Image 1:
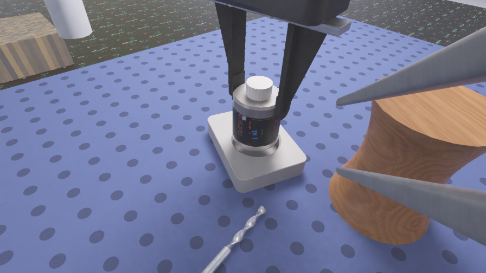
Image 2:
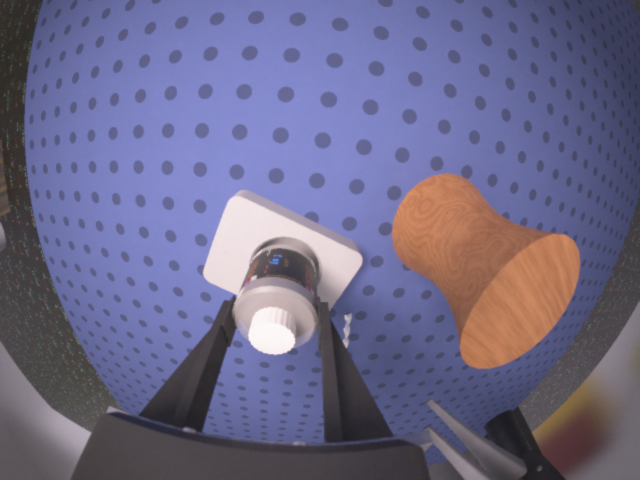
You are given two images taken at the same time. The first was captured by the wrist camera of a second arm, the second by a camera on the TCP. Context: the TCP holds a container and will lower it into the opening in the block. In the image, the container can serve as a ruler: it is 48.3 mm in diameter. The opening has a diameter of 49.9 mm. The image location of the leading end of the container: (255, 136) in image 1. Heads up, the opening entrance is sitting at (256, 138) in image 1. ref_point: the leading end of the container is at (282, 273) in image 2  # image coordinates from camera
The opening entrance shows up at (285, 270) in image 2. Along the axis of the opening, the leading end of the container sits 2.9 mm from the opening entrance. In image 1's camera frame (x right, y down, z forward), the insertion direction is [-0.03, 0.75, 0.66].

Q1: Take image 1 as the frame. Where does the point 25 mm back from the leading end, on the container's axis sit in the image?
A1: (256, 117)
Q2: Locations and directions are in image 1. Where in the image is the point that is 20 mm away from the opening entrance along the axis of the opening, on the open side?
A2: (257, 124)
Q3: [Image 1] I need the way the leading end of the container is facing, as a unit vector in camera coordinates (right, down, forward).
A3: [-0.03, 0.75, 0.66]
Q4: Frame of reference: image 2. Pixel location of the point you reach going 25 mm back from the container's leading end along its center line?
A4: (279, 293)
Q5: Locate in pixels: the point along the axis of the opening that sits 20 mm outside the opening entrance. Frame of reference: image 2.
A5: (282, 286)
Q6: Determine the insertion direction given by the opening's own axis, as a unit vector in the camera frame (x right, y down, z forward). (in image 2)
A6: [0.00, -0.42, 0.91]
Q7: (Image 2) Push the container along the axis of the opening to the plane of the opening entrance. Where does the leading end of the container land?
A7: (283, 271)
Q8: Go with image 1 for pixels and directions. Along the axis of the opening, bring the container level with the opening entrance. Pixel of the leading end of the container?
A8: (254, 138)
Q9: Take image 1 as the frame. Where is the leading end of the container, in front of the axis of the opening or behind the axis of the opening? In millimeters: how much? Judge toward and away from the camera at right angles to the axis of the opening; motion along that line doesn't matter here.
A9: 0 mm
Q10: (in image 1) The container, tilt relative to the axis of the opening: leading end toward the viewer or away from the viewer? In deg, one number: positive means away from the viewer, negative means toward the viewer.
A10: 0
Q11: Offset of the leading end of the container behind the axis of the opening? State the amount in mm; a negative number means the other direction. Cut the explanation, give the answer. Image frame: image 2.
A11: 1
